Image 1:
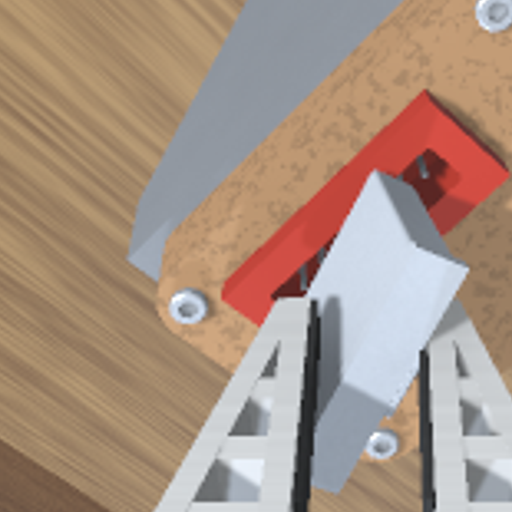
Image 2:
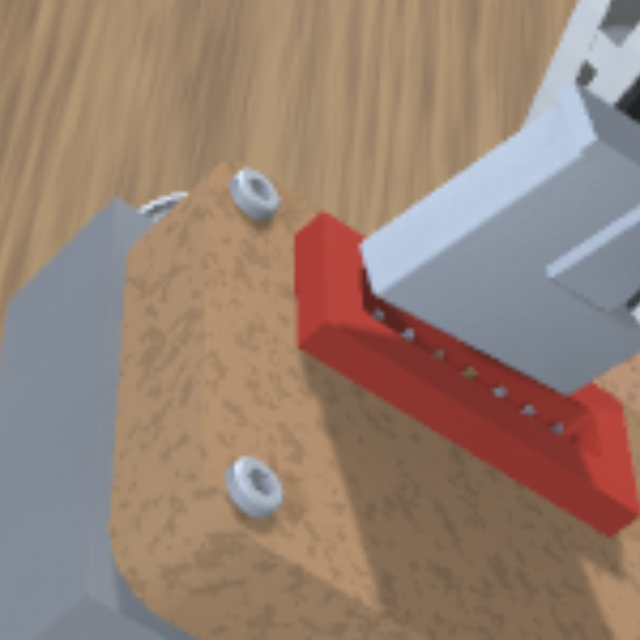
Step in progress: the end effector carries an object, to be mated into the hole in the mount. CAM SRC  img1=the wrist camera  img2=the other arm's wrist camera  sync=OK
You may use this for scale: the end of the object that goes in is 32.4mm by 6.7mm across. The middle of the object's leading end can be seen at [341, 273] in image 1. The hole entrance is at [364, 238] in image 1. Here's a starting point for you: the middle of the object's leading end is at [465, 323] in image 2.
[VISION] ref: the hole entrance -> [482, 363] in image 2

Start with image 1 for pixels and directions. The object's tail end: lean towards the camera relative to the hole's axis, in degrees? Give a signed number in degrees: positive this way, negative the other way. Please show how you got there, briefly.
Leading end at [341, 273]
20 mm back along its center line: [365, 344]
If it were straight, that would be at [353, 357]
The difference has a component of 10.2 px closer to the camera
At about 6.44 px/mm, that's 10.2 / 6.44 = 1.6 mm
Its tail end leans asin(1.6 / 20) = 5° that way, so its leading end points farther from the camera
Answer: 5
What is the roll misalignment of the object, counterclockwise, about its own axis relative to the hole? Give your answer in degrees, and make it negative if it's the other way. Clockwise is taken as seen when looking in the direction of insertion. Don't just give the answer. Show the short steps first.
Across its leading end, its midline runs from [320, 265] to [361, 281]
Matched to the hole, that would run from [324, 260] to [358, 286]
So it's rolled about 16° counterclockwise
Answer: 16
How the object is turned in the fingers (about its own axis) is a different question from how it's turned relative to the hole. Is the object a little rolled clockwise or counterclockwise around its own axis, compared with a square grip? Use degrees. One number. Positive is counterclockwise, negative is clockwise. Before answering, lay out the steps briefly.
Across its leading end, its midline runs from [320, 265] to [361, 281]
Square in the fingers, that would run from [318, 275] to [364, 271]
So it's rolled about 28° clockwise
Answer: -28
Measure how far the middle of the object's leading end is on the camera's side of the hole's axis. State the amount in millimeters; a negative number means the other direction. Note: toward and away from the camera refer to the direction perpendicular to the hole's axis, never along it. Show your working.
Image 1: leading end at [341, 273], hole at [364, 238]
Image 2: leading end at [465, 323], hole at [482, 363]
Let g be the gap along the axis, d the offset away from image 1's camera, and s the offset to the right in image 1
s ≈ -4.1 mm
In image 1 it looks 4.3 mm out along the axis: 0.51 g + 0.86 d + 0.02 s = 4.3
In image 2 it looks 1.3 mm out along the axis: 0.88 g - 0.47 d - 0.02 s = 1.3
Solving: g = 3.1 mm, d = 3.2 mm
Answer: -3.2
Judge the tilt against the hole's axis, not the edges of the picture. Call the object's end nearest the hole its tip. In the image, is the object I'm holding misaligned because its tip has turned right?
No
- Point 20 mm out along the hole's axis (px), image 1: [379, 316]
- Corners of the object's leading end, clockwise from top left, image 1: [373, 168], [414, 186], [311, 372], [271, 357]
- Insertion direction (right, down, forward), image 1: [-0.11, -0.46, 0.88]
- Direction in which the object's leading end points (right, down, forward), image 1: [-0.19, -0.37, 0.91]
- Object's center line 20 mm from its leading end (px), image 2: [624, 218]
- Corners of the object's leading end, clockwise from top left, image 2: [356, 242], [550, 347], [568, 398], [372, 296]
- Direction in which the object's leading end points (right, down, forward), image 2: [-0.67, 0.53, 0.51]
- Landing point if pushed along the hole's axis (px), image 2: [444, 340]
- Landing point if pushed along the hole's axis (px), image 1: [339, 262]
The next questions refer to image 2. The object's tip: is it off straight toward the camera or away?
Toward, by 4°.
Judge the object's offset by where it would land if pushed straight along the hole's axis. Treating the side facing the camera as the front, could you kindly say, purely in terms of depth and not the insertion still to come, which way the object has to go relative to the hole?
Toward the back
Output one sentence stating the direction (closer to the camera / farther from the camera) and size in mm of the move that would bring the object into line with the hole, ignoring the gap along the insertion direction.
Move it 3.1 mm farther from the camera.
